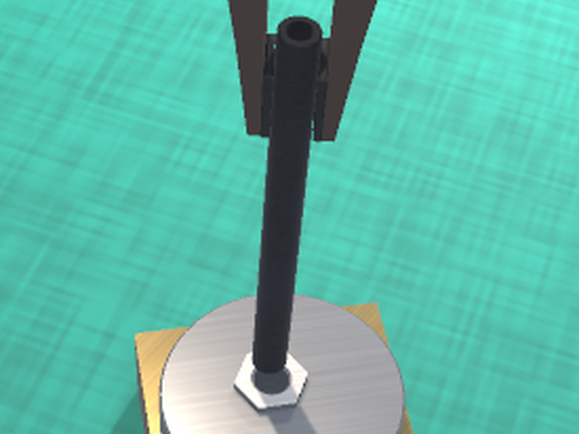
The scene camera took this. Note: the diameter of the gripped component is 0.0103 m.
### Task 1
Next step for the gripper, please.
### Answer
Shift the gripped component 1.0 mm right and 0.8 mm closer to the camera. Then slide it straight in.
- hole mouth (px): [271, 378]
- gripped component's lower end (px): [269, 359]
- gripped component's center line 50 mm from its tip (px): [278, 256]
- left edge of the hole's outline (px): [253, 376]
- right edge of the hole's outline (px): [289, 379]
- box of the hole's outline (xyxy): [253, 363, 289, 393]
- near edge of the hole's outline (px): [270, 393]
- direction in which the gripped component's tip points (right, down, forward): [-0.07, 0.60, 0.80]
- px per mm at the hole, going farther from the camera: 2.8
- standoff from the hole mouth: 8.8 mm
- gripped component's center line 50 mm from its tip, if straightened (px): [276, 255]
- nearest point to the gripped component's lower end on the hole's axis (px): [272, 361]
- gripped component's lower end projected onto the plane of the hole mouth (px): [268, 375]
